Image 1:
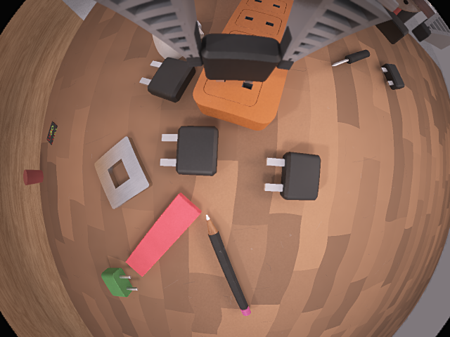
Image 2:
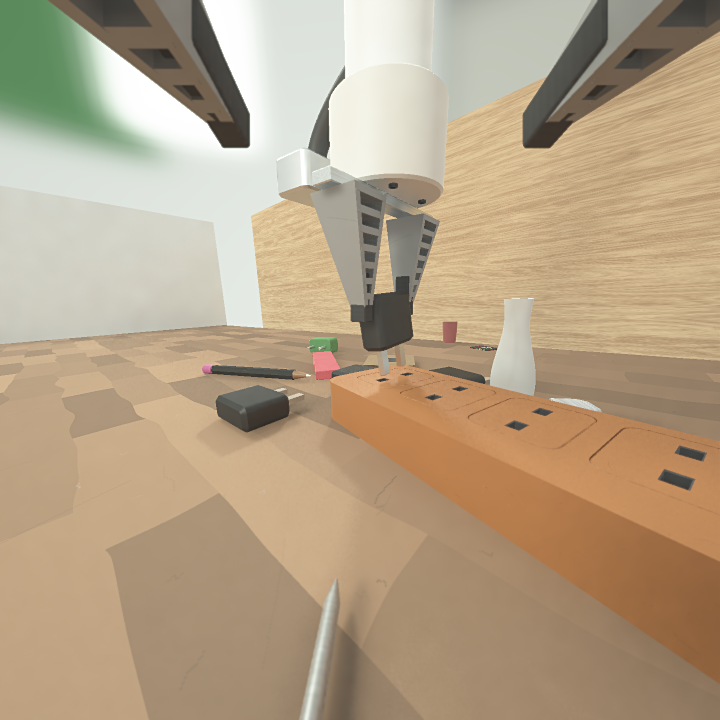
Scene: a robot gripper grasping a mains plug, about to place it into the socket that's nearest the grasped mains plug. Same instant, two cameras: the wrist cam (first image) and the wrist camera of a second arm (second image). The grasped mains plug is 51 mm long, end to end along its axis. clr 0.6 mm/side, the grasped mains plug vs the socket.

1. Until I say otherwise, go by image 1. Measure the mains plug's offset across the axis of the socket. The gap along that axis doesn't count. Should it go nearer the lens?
No
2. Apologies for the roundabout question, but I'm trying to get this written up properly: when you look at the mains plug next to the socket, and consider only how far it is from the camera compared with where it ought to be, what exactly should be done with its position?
Move it farther from the camera
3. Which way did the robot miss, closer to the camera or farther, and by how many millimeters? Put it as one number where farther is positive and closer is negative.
-1.3 mm
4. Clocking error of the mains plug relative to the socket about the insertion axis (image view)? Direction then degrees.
CCW 18 deg
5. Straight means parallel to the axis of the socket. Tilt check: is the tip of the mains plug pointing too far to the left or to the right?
left
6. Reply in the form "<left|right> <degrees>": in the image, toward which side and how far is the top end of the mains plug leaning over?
right 4
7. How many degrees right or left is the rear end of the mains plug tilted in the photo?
4° right.
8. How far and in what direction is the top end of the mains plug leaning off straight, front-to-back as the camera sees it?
6° toward the camera
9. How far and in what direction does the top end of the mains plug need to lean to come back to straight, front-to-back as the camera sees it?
6° away from the camera
